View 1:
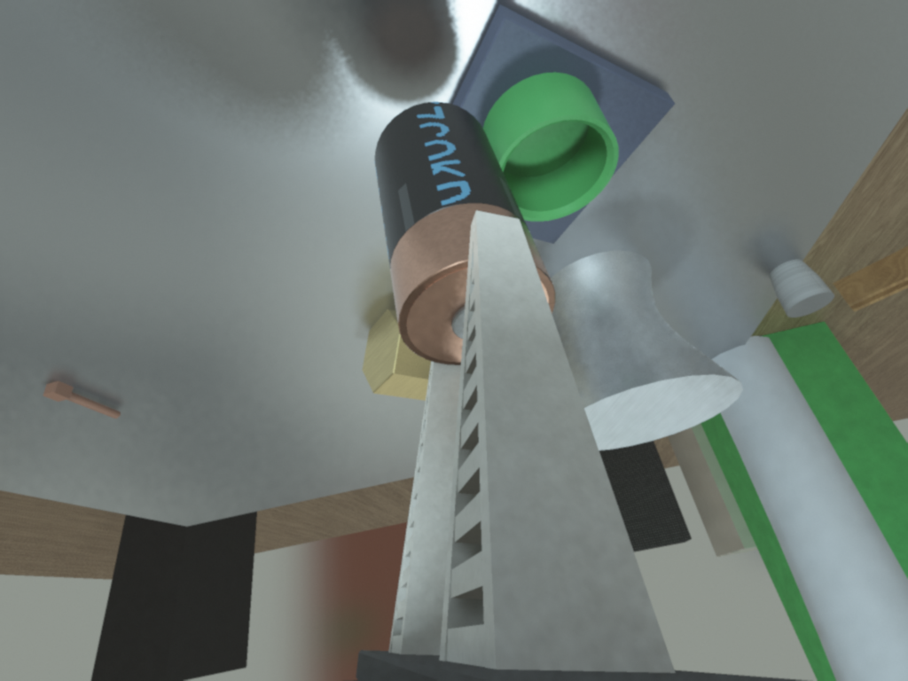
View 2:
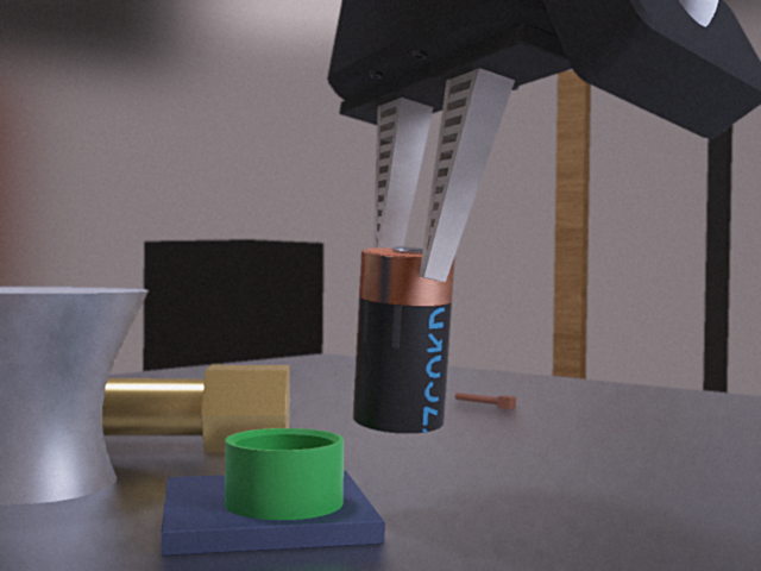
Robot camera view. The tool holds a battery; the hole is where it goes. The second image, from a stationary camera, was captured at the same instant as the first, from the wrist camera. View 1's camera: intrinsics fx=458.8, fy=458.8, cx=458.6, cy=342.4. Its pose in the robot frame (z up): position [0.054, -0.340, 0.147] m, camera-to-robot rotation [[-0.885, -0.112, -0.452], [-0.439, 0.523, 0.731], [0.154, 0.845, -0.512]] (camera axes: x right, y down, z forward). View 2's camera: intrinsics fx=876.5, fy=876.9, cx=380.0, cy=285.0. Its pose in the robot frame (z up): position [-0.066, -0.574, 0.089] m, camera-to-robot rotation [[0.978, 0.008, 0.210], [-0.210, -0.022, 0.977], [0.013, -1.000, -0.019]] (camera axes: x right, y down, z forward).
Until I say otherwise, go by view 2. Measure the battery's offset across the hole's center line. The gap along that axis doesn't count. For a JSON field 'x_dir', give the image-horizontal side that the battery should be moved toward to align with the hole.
left

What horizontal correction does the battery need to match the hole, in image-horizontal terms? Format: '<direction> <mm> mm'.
left 40 mm

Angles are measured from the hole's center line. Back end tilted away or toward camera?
toward

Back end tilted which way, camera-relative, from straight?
Toward the camera.

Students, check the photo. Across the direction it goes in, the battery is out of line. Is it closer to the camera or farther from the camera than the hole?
Farther
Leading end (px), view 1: (432, 160)
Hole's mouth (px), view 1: (555, 174)
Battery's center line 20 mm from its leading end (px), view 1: (444, 201)
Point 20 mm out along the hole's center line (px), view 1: (573, 218)
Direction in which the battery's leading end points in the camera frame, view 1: [-0.19, -0.78, 0.60]
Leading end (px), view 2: (398, 420)
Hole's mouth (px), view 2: (284, 438)
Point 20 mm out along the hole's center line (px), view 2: (285, 380)
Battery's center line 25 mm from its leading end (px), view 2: (402, 352)
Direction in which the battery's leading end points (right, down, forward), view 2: [-0.05, 0.99, 0.13]
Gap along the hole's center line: 4 mm
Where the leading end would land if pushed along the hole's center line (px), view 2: (398, 432)
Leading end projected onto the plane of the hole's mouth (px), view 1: (431, 151)
